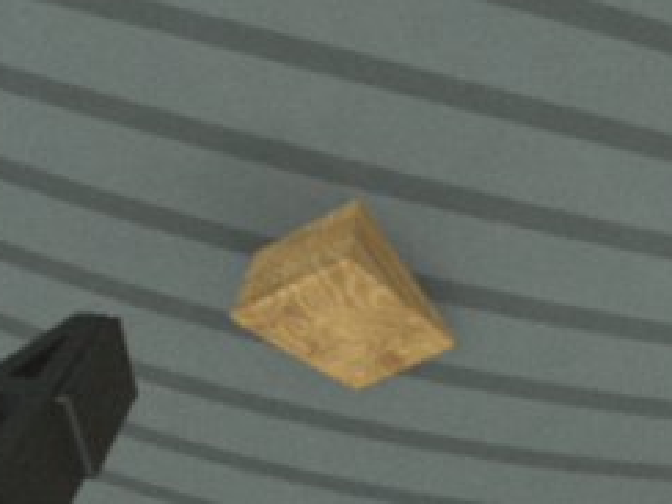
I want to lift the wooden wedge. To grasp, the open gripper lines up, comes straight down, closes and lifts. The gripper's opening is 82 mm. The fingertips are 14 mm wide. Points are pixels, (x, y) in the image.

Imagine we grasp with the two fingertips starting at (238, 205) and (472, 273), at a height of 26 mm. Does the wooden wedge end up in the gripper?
No.
